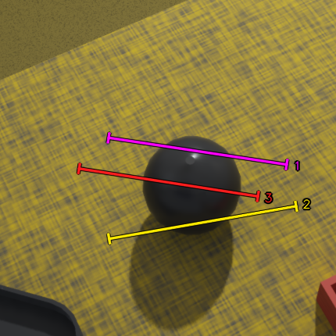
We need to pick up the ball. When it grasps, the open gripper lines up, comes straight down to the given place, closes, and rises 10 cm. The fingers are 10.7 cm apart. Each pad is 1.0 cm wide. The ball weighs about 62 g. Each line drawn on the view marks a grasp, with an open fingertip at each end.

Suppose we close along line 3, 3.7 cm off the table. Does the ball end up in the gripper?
Yes
